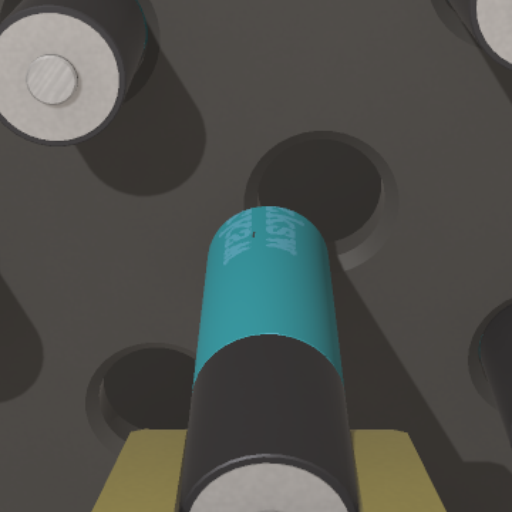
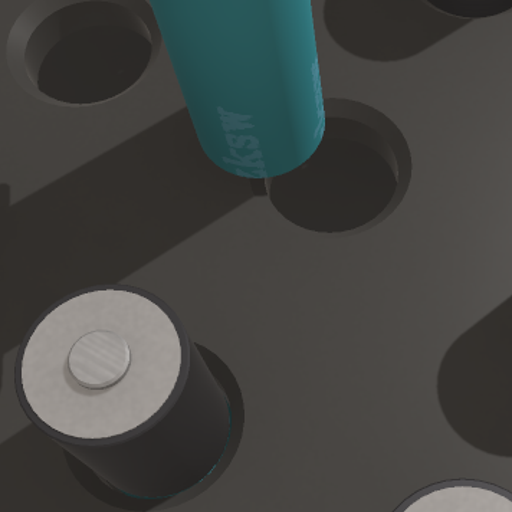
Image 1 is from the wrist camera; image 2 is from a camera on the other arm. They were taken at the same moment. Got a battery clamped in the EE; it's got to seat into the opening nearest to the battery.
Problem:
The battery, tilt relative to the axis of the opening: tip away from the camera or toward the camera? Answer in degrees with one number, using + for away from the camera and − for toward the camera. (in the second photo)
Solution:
0

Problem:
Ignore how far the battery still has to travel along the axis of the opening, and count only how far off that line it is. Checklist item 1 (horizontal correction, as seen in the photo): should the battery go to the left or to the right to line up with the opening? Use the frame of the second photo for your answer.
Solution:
Right

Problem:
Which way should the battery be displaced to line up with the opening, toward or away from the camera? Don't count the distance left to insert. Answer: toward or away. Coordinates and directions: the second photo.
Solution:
toward

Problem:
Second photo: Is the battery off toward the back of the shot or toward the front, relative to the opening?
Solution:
Toward the back
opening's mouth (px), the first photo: (321, 204)
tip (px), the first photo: (268, 261)
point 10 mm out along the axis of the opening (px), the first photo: (324, 230)
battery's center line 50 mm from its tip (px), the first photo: (268, 449)
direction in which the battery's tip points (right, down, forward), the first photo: [0.02, -0.34, 0.94]
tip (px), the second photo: (261, 124)
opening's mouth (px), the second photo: (330, 166)
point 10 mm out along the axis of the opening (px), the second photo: (325, 124)
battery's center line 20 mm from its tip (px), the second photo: (239, 29)
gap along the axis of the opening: 0.2 mm
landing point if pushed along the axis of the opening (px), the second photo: (261, 125)
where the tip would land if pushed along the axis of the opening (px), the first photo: (268, 260)

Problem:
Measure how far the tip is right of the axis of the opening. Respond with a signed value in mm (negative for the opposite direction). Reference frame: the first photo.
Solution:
-8.4

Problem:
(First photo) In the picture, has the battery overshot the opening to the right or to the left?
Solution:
It has overshot to the left.

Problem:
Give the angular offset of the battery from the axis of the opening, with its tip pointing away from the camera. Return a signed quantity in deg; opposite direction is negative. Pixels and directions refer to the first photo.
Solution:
0
